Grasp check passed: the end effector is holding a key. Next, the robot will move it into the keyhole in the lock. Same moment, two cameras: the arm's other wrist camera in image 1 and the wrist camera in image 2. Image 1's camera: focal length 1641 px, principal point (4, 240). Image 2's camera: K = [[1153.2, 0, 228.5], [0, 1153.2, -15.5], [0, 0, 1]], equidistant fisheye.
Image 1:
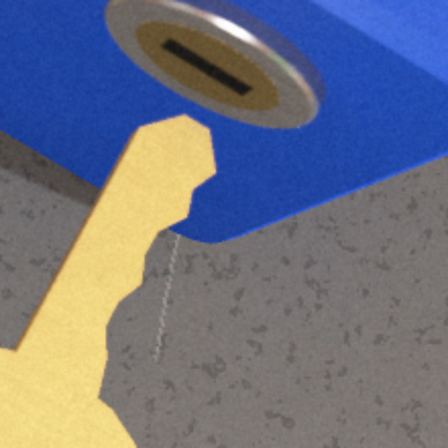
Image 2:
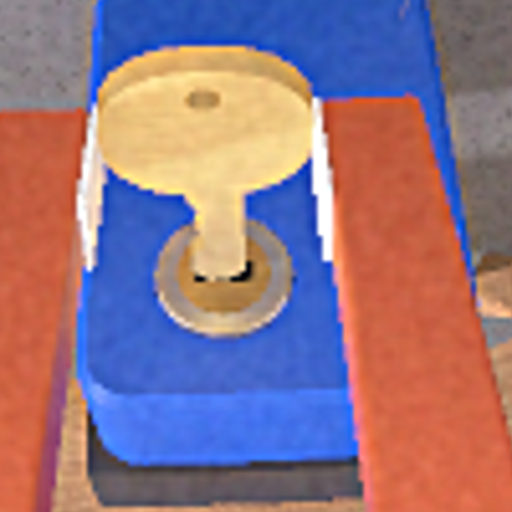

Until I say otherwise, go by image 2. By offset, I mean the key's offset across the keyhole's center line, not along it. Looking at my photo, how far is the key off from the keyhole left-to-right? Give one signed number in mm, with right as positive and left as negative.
-1 mm
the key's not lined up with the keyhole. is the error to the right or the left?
to the left
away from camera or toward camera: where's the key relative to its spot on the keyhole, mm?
toward camera, 3 mm
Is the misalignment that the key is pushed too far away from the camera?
No
